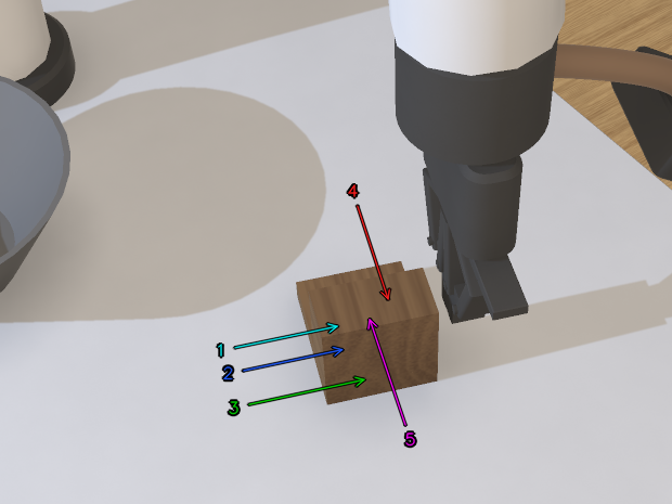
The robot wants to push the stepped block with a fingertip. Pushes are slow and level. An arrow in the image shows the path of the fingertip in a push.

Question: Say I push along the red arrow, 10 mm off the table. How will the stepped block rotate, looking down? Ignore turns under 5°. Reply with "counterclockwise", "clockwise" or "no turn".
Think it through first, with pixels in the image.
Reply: The push goes from [357, 205] to [388, 298].
In the image, it goes mostly down.
The center of mass is at [370, 330]. Projected to the push's height, it's at [371, 345].
The push's line passes right of the center of mass.
Pushing down, right of the center of mass, turns it clockwise.
Answer: clockwise
